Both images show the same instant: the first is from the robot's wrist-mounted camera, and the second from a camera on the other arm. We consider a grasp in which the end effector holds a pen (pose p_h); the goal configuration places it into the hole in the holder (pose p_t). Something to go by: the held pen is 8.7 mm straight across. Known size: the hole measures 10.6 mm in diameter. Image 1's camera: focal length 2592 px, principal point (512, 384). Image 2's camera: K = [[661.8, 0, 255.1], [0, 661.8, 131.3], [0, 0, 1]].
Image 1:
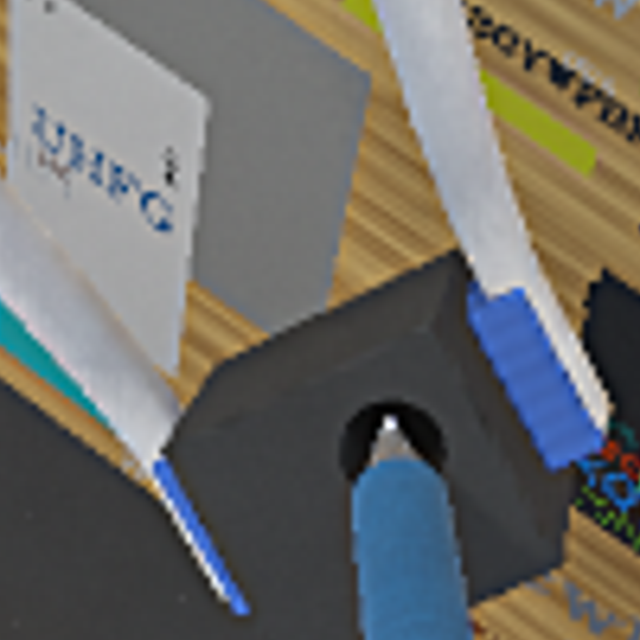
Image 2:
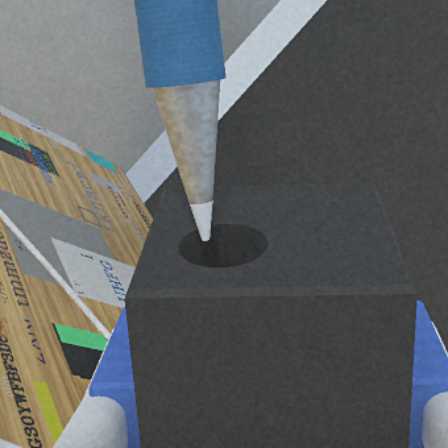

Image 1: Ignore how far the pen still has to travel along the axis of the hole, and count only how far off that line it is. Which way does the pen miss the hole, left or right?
left
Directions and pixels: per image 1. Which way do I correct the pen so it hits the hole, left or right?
right
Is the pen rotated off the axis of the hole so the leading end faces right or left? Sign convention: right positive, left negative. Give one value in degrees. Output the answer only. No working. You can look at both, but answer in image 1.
-11
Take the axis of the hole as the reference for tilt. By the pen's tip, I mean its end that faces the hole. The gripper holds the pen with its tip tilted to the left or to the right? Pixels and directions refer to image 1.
The tip is tilted to the left.
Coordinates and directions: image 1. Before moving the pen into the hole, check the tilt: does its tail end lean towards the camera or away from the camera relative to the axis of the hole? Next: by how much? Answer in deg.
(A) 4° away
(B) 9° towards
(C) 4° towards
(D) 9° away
A
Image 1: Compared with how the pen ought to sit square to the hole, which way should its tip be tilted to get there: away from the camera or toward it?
Away from the camera
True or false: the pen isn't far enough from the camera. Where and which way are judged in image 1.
True
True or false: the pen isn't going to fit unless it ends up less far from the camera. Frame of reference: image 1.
False
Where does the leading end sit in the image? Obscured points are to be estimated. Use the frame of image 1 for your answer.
(388, 423)
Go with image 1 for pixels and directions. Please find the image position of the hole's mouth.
(392, 452)
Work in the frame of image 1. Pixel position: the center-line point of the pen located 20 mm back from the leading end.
(401, 513)
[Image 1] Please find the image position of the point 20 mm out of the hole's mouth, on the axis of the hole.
(369, 518)
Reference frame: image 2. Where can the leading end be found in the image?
(205, 239)
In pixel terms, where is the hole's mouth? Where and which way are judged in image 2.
(223, 244)
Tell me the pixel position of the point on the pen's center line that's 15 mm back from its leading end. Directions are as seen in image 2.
(189, 106)
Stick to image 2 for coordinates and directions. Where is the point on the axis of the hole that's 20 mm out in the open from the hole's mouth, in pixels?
(214, 78)
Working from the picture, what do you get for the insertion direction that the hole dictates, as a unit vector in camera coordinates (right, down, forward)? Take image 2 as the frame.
[0.03, 0.95, 0.32]
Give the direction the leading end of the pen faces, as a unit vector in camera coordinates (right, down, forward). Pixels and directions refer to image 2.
[0.11, 0.98, 0.15]
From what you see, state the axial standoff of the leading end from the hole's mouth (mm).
2 mm
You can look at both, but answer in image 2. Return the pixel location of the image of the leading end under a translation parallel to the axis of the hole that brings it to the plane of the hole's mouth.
(207, 259)
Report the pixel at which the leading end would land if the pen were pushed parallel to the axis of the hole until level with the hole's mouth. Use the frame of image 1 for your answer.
(391, 416)
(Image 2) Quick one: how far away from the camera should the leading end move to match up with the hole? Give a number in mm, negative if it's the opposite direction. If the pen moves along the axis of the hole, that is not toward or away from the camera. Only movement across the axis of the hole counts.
3
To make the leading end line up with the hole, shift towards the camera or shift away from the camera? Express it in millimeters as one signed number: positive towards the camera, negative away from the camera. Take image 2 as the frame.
-3
